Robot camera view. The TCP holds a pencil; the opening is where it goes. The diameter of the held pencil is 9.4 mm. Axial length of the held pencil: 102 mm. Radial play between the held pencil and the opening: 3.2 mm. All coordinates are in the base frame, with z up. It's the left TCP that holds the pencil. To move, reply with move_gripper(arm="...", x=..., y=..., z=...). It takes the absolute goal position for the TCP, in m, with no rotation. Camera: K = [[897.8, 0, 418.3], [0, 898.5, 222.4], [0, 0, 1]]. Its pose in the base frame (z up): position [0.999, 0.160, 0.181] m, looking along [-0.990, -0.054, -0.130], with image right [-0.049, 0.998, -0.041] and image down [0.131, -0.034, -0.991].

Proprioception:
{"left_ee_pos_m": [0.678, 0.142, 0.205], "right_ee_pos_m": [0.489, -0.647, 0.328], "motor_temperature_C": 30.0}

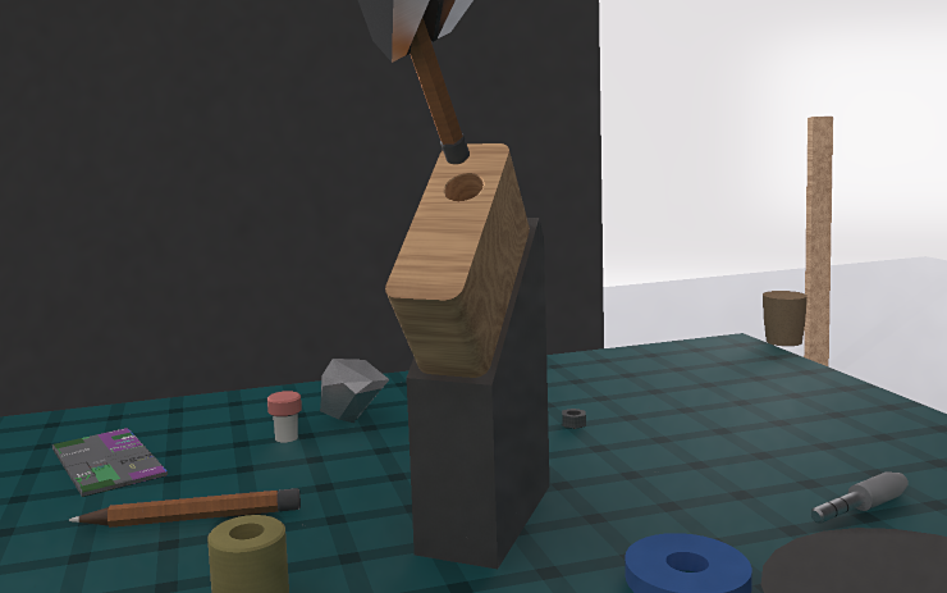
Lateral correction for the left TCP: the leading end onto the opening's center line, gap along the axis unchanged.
move_gripper(arm="left", x=0.676, y=0.140, z=0.206)
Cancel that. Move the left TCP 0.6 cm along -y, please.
move_gripper(arm="left", x=0.678, y=0.136, z=0.205)
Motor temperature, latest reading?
30.0 C
